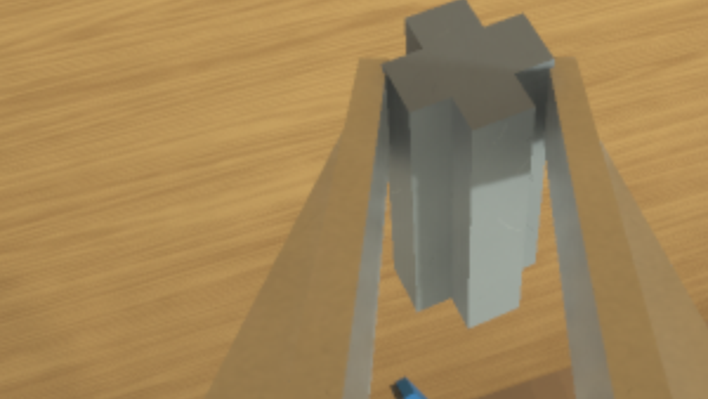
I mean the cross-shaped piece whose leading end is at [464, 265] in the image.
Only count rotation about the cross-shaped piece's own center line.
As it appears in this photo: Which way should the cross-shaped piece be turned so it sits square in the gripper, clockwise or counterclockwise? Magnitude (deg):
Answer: 25° clockwise

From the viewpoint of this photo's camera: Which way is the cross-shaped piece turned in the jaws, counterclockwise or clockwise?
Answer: Counterclockwise

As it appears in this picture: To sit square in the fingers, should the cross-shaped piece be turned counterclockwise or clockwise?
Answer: Clockwise

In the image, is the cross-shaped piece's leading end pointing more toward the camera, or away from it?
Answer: Away
